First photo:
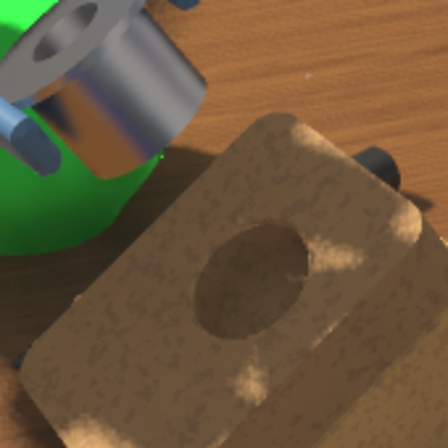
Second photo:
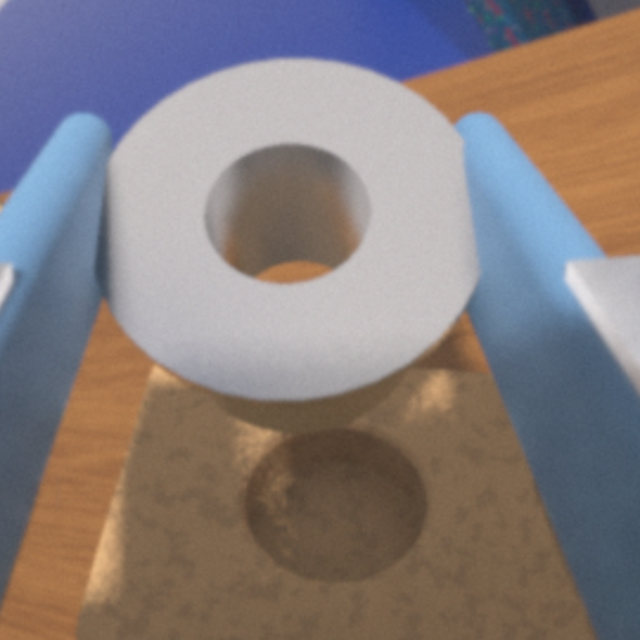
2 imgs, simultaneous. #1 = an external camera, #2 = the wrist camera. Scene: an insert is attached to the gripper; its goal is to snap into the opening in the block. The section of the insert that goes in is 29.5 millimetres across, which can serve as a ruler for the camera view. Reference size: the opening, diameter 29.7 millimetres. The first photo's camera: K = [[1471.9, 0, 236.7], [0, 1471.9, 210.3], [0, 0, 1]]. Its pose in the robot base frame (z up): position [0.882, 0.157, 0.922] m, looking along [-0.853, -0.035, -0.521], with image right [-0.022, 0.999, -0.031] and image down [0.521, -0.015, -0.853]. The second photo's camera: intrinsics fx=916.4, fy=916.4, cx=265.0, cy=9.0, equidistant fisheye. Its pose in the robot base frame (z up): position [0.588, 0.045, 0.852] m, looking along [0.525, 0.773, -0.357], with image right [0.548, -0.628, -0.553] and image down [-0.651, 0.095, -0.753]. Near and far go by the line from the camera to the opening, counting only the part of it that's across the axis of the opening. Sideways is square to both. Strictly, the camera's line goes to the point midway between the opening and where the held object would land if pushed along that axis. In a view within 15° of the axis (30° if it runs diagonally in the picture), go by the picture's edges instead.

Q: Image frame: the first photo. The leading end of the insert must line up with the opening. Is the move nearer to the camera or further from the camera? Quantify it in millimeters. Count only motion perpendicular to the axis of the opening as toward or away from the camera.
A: Nearer, 2.1 mm
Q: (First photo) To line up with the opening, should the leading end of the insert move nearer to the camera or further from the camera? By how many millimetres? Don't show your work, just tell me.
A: Nearer, 2.1 mm
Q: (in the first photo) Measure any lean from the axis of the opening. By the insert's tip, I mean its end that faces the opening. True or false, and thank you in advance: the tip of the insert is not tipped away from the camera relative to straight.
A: True
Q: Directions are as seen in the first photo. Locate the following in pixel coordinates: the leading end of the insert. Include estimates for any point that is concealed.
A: (148, 124)
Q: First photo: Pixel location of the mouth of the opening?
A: (248, 278)
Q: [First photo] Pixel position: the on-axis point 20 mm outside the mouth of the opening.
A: (200, 229)
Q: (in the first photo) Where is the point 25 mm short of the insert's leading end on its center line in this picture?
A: (67, 34)
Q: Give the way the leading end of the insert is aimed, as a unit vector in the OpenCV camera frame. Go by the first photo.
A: [0.60, 0.67, 0.44]
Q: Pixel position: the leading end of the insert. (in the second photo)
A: (298, 320)
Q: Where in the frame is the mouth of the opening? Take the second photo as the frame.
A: (336, 498)
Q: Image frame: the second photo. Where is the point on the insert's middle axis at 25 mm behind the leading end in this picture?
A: (287, 214)
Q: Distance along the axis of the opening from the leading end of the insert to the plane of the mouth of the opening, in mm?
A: 47.8 mm
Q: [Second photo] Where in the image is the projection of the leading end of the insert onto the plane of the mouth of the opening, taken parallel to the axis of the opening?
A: (290, 503)
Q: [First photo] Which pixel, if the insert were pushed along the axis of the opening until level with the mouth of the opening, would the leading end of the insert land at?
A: (266, 251)
